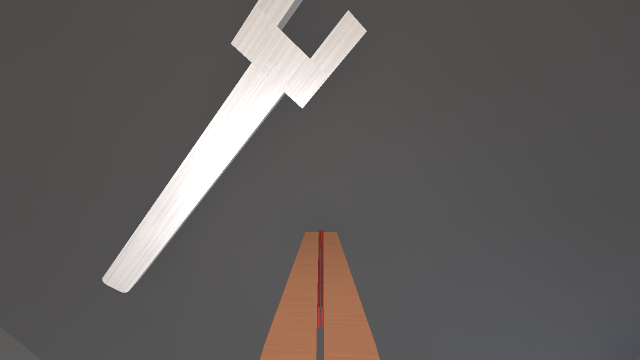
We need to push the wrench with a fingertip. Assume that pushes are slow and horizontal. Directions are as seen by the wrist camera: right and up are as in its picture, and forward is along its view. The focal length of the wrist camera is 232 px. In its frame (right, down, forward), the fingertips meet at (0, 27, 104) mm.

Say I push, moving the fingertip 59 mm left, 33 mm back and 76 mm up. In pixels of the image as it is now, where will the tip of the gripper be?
(129, 18)

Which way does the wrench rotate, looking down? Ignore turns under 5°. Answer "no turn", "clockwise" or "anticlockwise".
anticlockwise
